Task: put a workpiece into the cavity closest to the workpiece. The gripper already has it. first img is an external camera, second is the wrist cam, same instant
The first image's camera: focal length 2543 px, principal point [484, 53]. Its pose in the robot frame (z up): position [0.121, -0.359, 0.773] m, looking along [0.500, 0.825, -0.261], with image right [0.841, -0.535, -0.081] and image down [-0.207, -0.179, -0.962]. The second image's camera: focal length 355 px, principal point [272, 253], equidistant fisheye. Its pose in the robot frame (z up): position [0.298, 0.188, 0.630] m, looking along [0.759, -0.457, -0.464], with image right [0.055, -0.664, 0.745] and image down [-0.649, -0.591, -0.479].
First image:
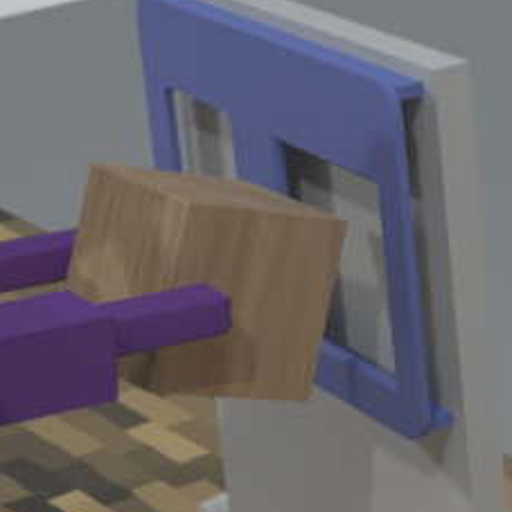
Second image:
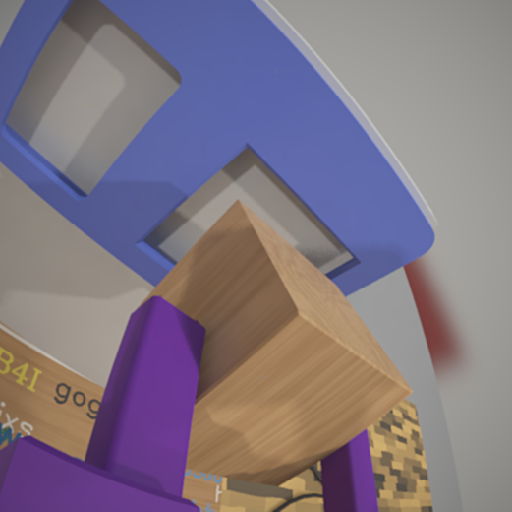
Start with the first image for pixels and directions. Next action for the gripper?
Swing the workpiece's tail end 17° toward the bottom of the picture and 13° further from the camera, pivoting on its leading end. Shift the workpiece 2.8 mm toward the top of the picture. Then guide it straight in.
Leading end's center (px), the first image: [278, 288]
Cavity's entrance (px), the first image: [332, 260]
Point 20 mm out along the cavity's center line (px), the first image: [256, 282]
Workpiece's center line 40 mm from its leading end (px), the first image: [130, 275]
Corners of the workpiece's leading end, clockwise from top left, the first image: [248, 181], [349, 221], [309, 402], [210, 352]
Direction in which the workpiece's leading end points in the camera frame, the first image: [0.76, 0.14, 0.63]
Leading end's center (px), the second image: [239, 299]
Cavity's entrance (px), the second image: [244, 253]
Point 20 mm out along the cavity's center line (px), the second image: [236, 302]
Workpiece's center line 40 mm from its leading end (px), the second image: [280, 416]
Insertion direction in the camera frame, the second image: [0.06, -0.65, 0.76]
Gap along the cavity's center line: 16.0 mm
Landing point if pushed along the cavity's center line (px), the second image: [245, 261]
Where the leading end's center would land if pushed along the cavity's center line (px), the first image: [338, 271]
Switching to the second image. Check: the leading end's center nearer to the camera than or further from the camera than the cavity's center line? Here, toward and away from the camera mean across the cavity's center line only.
Further
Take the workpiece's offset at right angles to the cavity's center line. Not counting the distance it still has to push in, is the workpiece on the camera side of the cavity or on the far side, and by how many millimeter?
On the far side, 3.1 mm.
